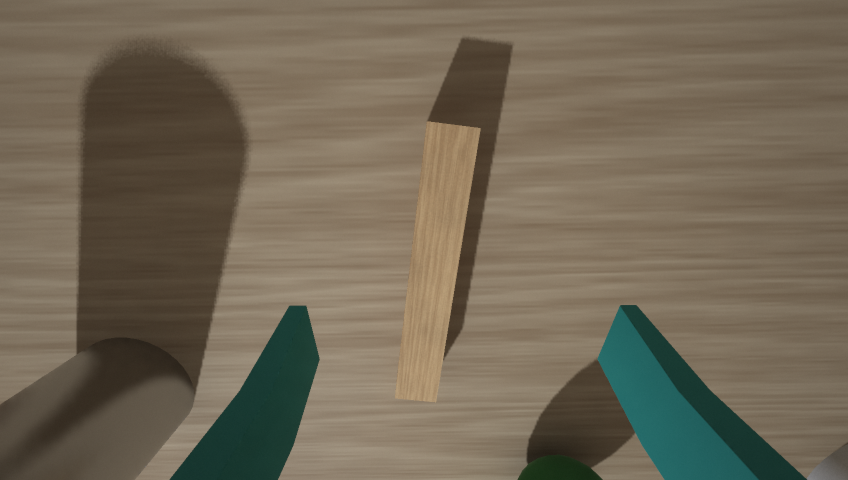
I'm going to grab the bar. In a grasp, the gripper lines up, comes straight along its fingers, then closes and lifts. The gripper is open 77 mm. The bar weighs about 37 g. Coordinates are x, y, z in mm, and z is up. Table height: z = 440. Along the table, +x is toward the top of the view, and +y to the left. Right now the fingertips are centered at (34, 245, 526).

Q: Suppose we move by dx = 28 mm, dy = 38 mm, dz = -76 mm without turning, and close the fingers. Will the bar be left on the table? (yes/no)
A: yes

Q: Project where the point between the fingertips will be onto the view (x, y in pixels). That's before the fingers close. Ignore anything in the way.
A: (359, 182)

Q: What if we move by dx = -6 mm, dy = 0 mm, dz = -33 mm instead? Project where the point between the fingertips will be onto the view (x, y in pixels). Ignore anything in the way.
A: (450, 295)

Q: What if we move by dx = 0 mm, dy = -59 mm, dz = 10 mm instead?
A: (716, 356)
